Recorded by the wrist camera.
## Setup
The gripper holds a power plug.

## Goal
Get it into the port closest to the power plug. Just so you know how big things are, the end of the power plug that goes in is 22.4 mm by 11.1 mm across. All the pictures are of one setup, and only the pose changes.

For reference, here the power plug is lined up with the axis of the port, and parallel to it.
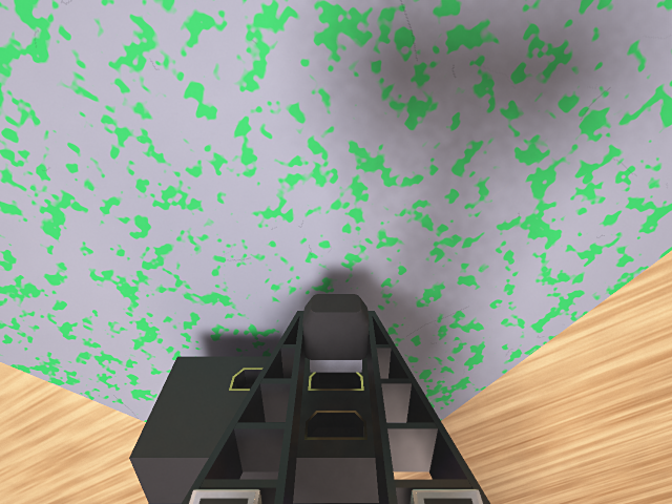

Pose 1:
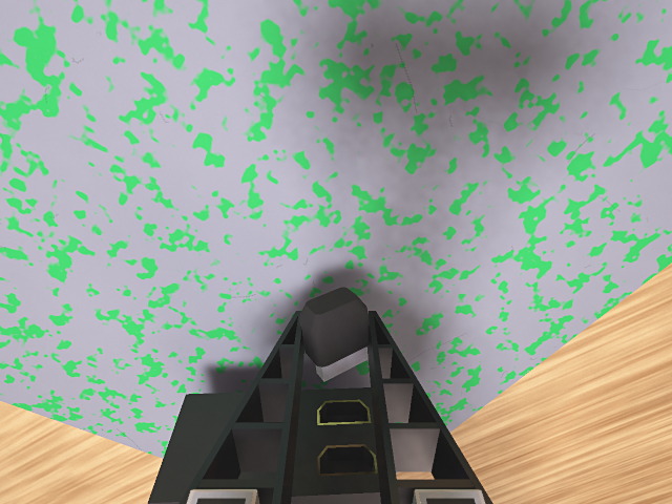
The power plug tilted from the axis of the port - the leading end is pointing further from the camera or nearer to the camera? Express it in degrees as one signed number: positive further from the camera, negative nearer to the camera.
-3
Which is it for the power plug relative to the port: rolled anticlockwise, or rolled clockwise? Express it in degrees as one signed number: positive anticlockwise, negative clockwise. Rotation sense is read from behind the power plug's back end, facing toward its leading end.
28
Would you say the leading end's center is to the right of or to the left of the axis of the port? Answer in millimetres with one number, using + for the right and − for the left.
-1.7

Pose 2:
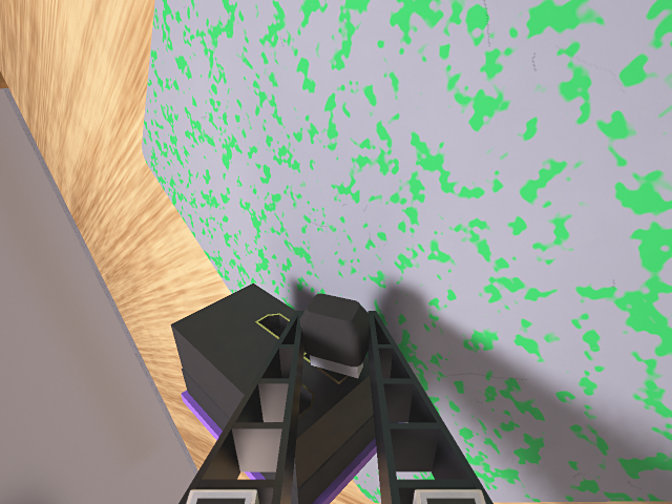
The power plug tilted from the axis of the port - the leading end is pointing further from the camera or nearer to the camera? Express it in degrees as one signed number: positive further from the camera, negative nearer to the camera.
4
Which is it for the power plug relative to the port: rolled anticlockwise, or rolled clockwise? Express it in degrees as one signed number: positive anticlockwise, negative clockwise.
21
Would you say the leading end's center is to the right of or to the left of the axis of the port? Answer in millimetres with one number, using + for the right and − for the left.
4.2

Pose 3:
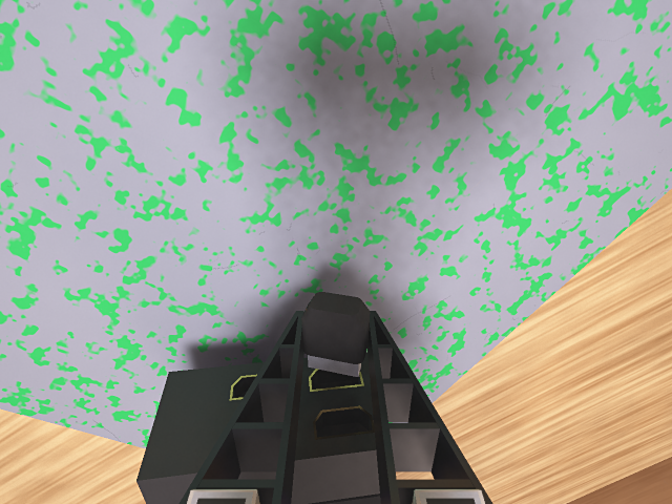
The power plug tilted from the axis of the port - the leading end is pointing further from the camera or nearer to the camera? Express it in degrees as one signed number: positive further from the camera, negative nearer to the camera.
0
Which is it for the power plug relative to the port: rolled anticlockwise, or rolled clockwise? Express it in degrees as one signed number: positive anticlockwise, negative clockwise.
-23
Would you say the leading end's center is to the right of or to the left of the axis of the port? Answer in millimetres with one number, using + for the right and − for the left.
0.3

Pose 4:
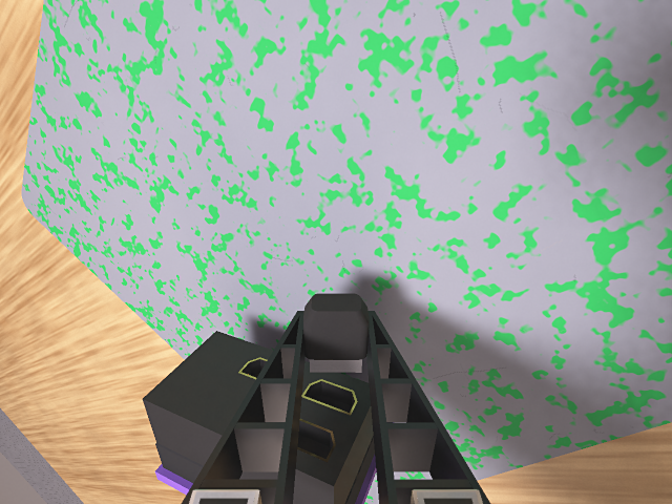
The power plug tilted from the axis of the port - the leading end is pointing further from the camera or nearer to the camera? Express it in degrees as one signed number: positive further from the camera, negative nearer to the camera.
0
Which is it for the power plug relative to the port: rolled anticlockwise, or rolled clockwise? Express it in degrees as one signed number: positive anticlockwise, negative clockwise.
25
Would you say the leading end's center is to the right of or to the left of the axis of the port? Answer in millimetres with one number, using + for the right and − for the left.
1.8

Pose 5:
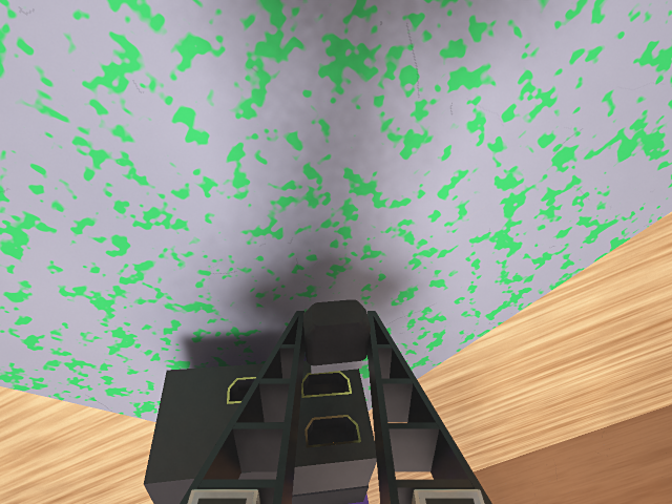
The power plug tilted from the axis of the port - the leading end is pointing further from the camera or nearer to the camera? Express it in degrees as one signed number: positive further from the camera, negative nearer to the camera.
2
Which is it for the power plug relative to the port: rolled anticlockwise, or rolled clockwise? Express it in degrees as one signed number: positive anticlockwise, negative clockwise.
-1
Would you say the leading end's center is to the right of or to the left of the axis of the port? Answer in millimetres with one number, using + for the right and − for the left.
2.8

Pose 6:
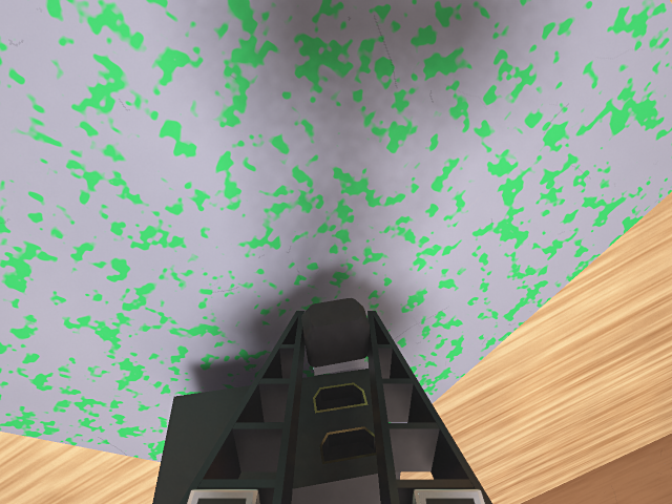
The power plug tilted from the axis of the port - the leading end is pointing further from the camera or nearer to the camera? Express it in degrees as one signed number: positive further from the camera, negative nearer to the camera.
7
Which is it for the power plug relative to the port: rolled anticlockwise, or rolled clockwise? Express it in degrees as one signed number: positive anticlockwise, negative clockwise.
1
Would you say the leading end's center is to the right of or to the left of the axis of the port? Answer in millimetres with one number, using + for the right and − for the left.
-0.7

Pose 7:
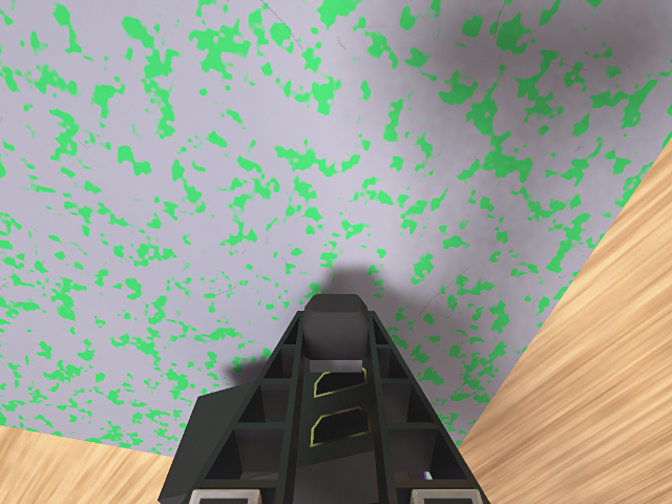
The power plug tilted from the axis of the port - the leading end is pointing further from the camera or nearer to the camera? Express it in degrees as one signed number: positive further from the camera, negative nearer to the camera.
9
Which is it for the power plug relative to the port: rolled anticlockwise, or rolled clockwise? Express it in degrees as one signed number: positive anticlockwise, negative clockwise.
0
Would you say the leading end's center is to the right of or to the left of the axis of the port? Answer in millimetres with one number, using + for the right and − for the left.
1.5
